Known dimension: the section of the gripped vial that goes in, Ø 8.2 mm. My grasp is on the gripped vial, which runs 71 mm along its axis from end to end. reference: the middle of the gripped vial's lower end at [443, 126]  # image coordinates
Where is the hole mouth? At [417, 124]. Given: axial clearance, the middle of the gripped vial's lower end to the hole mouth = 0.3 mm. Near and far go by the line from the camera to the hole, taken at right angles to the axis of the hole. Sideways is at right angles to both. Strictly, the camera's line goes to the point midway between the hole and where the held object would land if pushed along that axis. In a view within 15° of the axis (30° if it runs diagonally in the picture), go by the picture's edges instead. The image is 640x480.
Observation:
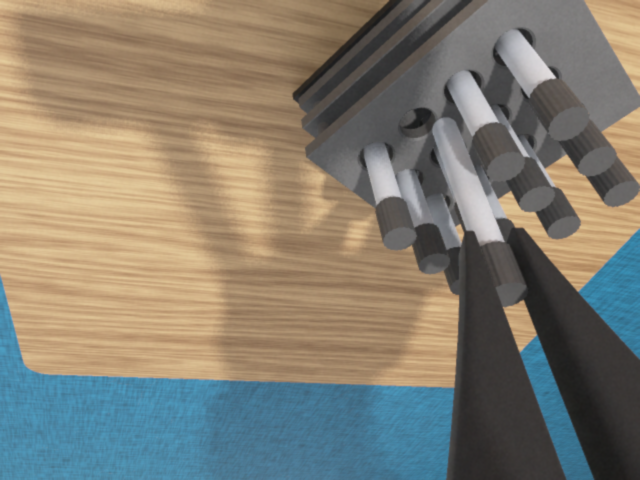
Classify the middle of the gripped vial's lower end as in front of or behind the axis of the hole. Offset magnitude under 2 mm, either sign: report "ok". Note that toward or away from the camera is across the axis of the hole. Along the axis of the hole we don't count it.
behind

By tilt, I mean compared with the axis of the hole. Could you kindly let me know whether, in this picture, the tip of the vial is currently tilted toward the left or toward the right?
The tip is tilted toward the right.

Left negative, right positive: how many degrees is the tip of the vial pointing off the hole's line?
2.2°

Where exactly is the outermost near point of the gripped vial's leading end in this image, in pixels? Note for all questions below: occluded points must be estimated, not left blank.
[440, 118]

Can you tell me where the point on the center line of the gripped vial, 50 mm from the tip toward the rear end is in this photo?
[484, 234]

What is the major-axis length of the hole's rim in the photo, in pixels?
37 px

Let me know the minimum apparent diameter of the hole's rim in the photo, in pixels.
28 px

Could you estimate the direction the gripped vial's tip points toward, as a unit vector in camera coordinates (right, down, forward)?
[-0.06, -0.73, 0.68]

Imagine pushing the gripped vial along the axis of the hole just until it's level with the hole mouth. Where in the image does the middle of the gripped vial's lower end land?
[443, 126]
